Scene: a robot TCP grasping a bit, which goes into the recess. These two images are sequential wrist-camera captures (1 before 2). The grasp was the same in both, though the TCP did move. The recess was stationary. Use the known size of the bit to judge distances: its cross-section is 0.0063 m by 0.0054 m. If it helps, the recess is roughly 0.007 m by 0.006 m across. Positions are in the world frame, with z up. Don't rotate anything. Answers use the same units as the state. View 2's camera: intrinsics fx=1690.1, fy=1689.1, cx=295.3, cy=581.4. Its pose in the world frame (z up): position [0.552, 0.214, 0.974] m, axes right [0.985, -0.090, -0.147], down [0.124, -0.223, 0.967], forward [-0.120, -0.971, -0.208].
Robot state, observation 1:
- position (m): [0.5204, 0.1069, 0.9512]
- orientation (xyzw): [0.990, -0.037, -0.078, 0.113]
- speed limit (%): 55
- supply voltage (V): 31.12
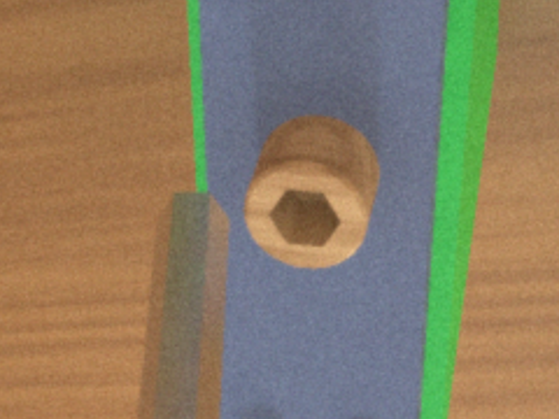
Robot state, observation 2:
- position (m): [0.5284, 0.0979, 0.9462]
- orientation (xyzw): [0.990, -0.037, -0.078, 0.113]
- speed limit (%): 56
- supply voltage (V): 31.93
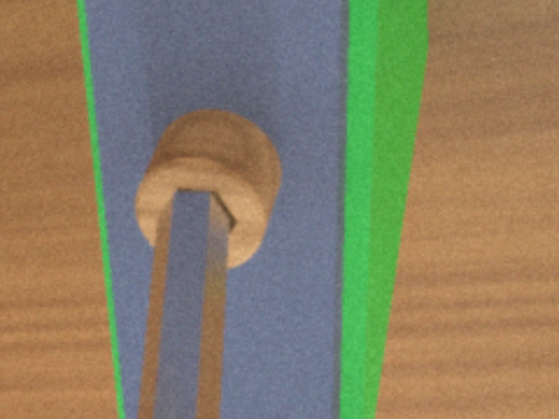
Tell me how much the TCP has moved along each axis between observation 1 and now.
[0.0080, -0.0090, -0.0050]
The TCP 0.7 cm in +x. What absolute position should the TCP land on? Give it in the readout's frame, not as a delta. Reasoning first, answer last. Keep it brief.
Now at [0.5284, 0.0979, 0.9462]
Move by [0.0070, 0.0000, 0.0000]
x: 0.5284 + 0.0070 = 0.5354
y: 0.0979 + 0.0000 = 0.0979
z: 0.9462 + 0.0000 = 0.9462
Final answer: [0.5354, 0.0979, 0.9462]
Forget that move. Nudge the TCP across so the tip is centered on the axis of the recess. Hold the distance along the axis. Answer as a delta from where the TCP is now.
[-0.0001, -0.0016, 0.0010]
